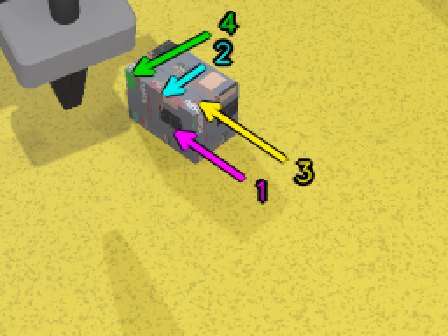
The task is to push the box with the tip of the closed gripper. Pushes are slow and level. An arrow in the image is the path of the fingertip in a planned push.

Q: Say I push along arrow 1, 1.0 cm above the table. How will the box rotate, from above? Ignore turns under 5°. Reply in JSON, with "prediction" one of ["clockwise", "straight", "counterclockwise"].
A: {"prediction": "clockwise"}
